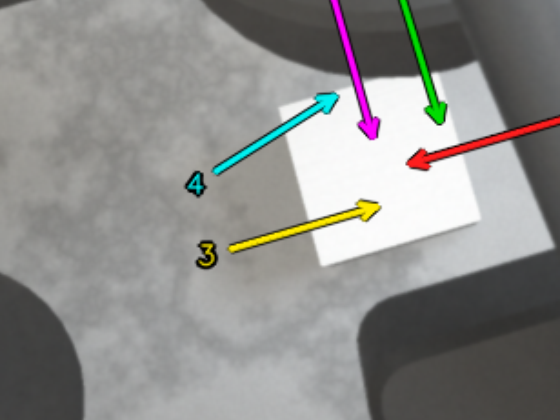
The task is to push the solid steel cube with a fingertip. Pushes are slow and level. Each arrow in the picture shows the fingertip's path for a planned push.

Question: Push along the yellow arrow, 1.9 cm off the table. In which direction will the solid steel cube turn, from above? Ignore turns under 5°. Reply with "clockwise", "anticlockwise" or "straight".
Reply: anticlockwise
